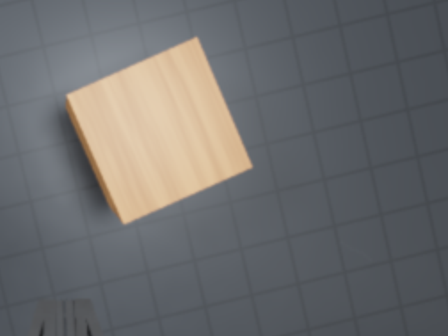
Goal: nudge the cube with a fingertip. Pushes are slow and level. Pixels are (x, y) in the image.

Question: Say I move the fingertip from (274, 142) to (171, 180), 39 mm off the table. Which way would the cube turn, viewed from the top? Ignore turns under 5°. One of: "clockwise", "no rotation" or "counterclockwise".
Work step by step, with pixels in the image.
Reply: In the image, it goes mostly left.
The center of mass is at (147, 133). Projected to the push's height, it's at (152, 132).
The push's line passes below the center of mass.
Pushing left, below the center of mass, turns it clockwise.
Answer: clockwise
